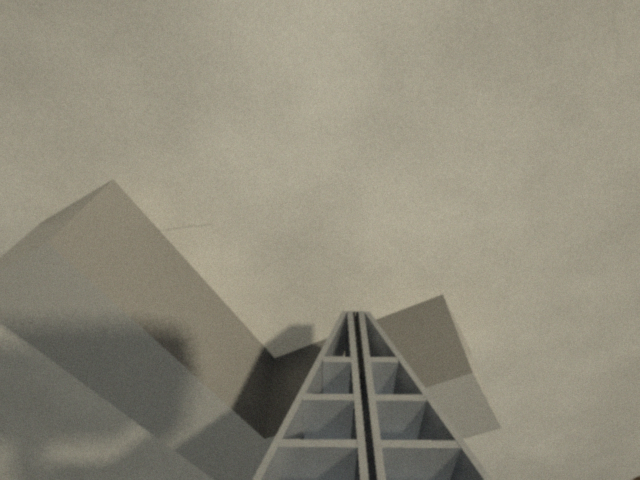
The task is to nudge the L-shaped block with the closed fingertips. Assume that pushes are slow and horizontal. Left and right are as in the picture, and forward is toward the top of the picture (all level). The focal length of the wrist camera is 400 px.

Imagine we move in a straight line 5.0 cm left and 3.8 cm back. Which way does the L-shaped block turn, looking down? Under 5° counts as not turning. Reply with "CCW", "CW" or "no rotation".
no rotation

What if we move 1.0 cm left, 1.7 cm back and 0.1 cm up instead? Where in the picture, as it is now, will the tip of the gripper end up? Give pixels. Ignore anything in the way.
(318, 373)

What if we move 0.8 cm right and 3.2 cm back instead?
(372, 399)

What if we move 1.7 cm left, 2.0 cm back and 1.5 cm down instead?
(300, 341)

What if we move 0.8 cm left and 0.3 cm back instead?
(328, 338)
